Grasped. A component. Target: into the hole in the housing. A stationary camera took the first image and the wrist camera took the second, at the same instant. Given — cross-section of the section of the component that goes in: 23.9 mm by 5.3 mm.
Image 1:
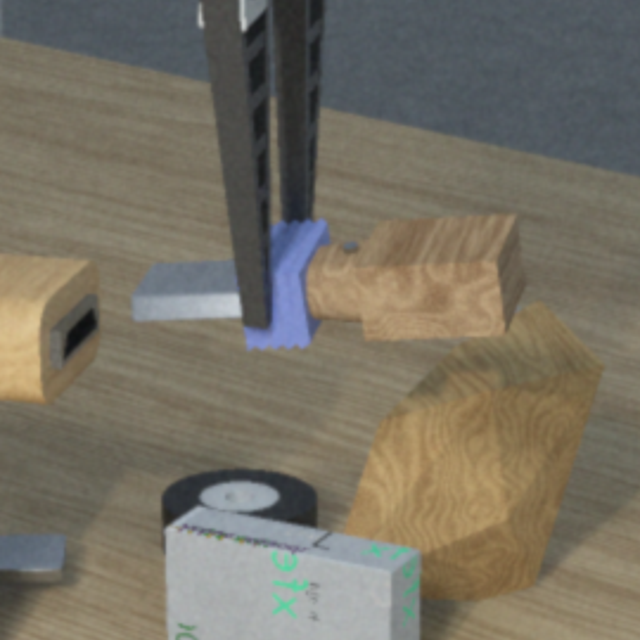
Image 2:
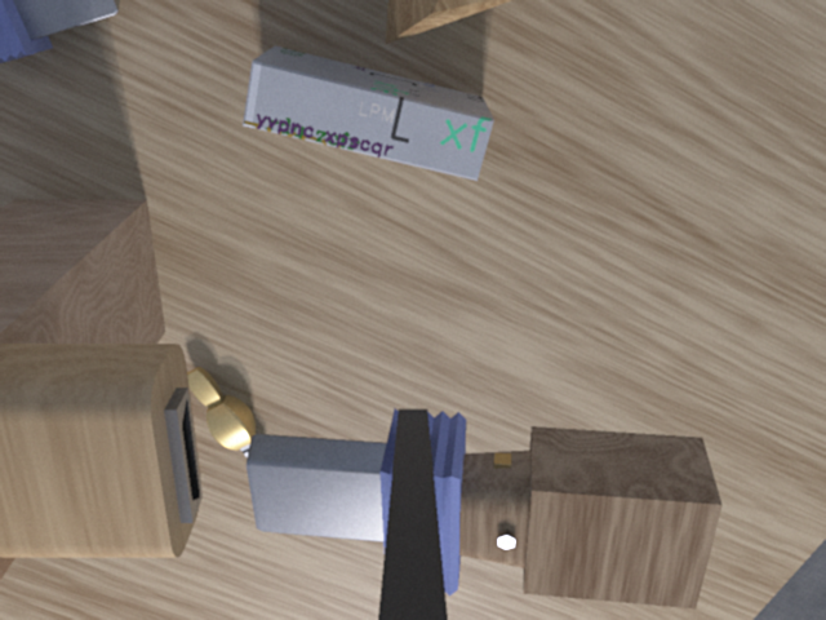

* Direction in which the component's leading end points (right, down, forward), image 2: [-0.99, -0.05, 0.11]
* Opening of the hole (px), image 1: (80, 331)
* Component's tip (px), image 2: (255, 488)
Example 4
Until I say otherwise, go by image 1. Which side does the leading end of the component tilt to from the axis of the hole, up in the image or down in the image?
Down
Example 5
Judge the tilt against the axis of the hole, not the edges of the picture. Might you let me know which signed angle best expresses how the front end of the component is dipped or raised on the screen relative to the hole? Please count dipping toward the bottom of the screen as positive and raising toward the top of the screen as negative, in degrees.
+7°
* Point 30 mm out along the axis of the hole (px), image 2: (335, 455)
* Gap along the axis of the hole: 15.4 mm
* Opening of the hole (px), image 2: (190, 455)
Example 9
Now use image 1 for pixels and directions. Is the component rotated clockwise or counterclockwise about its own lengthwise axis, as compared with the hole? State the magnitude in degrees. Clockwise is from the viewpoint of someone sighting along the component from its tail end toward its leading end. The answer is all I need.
Counterclockwise, 7°
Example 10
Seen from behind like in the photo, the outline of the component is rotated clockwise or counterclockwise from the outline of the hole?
counterclockwise
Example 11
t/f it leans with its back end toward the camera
true
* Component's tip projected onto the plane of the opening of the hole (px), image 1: (78, 284)
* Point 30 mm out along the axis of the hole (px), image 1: (208, 341)
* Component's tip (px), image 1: (144, 290)
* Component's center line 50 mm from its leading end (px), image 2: (513, 508)
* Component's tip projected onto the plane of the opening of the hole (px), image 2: (176, 488)
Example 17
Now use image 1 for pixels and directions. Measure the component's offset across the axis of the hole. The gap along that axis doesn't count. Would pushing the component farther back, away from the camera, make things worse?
No
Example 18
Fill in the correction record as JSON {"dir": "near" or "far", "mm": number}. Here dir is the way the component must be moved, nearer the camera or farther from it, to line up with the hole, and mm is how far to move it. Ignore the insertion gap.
{"dir": "far", "mm": 3.6}
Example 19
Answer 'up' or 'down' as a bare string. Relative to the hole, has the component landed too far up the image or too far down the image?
up
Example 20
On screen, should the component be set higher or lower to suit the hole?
lower
